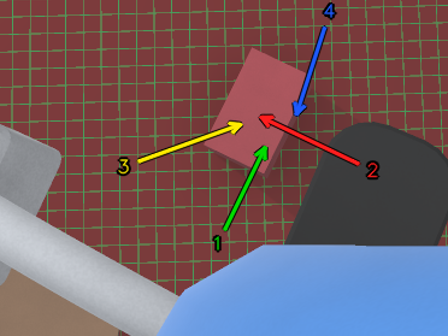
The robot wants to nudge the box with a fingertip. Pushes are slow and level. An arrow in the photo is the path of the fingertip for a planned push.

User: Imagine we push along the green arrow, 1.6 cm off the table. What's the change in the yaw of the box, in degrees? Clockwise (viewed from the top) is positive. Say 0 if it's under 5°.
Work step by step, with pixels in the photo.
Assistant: The push goes from (225, 229) to (264, 148).
In the photo, it goes mostly up.
The center of mass is at (259, 115).
The push's line passes right of the center of mass.
Pushing up, right of the center of mass, turns it counterclockwise.
Answer: -13
